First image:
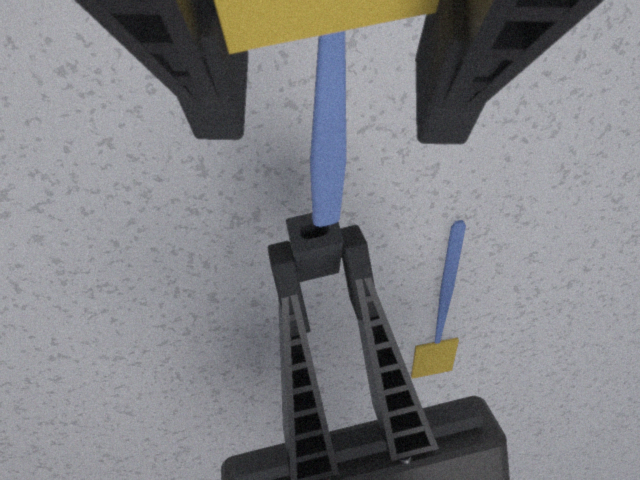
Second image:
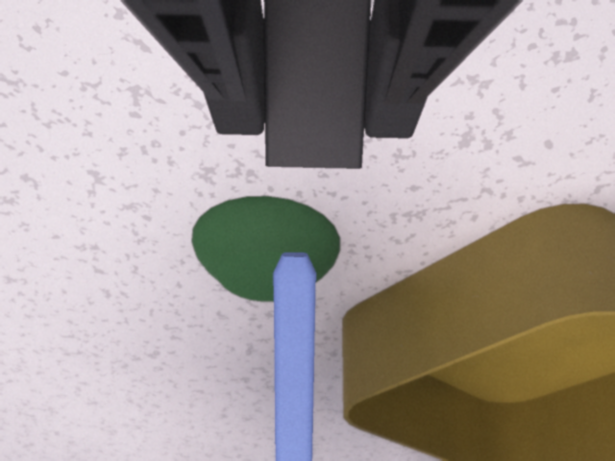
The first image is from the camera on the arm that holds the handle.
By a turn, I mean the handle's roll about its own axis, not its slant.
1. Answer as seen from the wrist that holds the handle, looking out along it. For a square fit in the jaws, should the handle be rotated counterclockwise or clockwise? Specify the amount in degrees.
14 degrees clockwise
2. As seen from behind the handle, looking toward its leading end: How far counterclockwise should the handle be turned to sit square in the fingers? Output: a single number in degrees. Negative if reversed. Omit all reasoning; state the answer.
-14
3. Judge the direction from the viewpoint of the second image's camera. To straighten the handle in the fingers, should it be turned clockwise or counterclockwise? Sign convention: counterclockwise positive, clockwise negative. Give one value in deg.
14
